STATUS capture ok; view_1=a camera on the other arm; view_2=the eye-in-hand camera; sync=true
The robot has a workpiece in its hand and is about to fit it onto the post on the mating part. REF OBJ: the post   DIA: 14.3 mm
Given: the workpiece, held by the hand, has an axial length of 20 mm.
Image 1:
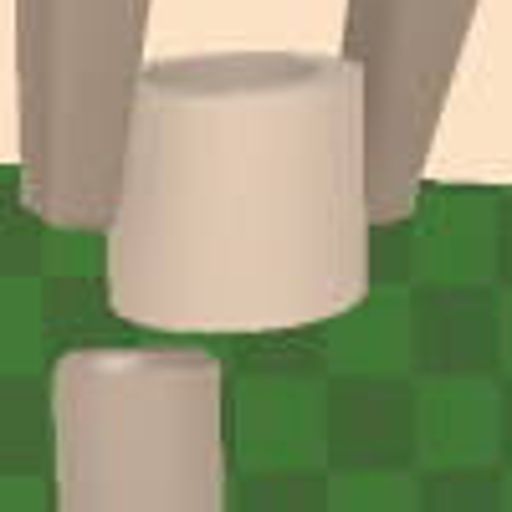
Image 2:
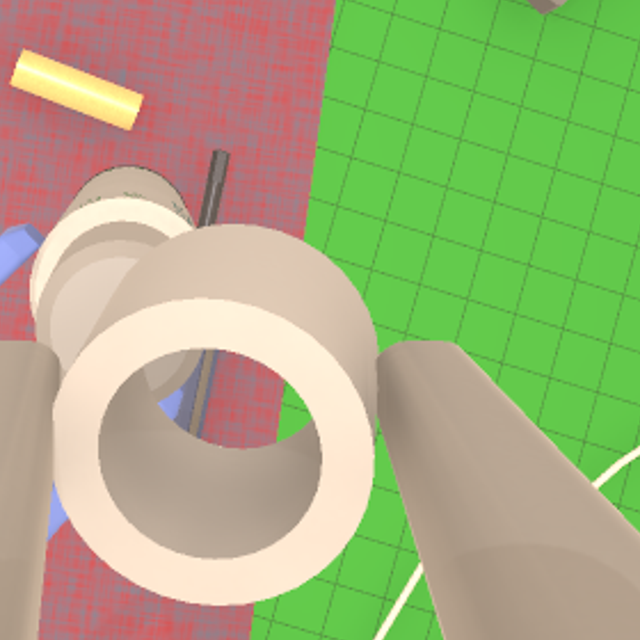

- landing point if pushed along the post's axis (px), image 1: [239, 344]
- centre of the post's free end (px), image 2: [120, 327]
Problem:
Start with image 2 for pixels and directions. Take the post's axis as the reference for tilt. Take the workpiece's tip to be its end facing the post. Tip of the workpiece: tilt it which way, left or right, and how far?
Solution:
9° to the left
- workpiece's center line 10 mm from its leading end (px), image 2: [224, 403]
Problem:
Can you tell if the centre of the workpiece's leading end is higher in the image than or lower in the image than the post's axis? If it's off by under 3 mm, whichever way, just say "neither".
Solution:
neither
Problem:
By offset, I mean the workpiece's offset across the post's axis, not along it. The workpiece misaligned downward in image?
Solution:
Yes
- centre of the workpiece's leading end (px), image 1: [238, 296]
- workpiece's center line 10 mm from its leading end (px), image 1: [234, 184]
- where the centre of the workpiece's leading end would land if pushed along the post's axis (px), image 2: [234, 350]
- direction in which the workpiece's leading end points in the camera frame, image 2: [0.16, -0.22, 0.96]
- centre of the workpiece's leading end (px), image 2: [237, 358]
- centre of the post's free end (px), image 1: [136, 350]
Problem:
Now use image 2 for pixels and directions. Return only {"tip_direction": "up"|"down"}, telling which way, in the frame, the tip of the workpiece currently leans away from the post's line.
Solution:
{"tip_direction": "up"}
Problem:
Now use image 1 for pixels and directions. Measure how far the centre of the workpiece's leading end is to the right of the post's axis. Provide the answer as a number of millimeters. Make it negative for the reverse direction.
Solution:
9
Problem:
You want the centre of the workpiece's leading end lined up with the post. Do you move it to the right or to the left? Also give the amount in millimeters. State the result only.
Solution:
9 mm left
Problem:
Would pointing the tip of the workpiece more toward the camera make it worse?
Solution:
No
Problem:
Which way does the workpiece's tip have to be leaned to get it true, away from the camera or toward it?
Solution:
Toward
